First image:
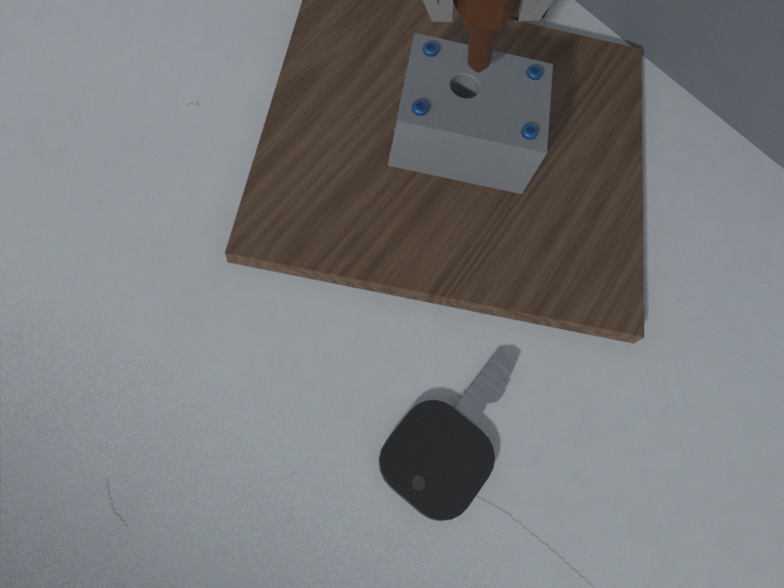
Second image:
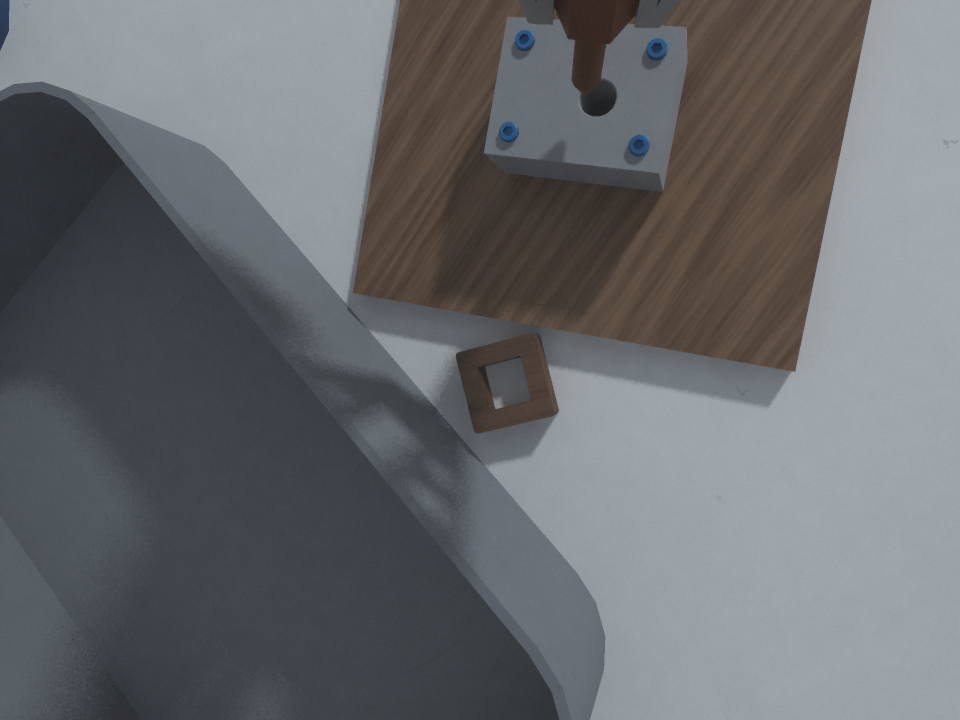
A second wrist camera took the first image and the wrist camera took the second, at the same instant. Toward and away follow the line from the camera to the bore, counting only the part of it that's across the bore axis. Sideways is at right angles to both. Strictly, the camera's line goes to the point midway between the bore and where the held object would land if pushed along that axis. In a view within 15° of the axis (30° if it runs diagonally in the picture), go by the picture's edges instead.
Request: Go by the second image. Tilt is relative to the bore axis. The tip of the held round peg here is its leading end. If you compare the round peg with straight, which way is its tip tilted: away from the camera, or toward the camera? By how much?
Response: Toward the camera, 6.6 degrees
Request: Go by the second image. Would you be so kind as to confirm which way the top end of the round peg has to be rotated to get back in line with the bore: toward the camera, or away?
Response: Toward
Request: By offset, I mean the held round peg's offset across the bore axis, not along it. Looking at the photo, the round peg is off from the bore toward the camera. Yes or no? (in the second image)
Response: No
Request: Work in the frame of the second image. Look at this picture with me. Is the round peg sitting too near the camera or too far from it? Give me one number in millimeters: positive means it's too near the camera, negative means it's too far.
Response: -0.7 mm
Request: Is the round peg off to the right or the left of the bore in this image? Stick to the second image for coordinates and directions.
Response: The left
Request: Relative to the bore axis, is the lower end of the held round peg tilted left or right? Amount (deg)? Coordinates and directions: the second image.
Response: left, 15.4°
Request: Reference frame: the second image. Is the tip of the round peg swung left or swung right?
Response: It's swung left.
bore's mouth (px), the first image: (465, 85)
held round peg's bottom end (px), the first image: (478, 67)
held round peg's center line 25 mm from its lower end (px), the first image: (485, 7)
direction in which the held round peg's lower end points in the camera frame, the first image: [0.07, 0.18, 0.98]
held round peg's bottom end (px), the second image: (585, 87)
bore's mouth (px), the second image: (597, 97)
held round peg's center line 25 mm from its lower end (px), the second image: (593, 15)
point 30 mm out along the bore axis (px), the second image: (577, 46)
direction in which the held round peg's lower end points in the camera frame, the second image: [0.07, 0.18, 0.98]
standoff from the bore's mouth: 7.3 mm
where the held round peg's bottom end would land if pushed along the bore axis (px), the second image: (589, 98)
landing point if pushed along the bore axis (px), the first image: (471, 86)
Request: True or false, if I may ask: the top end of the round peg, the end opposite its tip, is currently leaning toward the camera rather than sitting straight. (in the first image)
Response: True
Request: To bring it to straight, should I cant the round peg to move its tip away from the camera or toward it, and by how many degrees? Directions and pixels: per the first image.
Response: Tip toward the camera, 15.1°
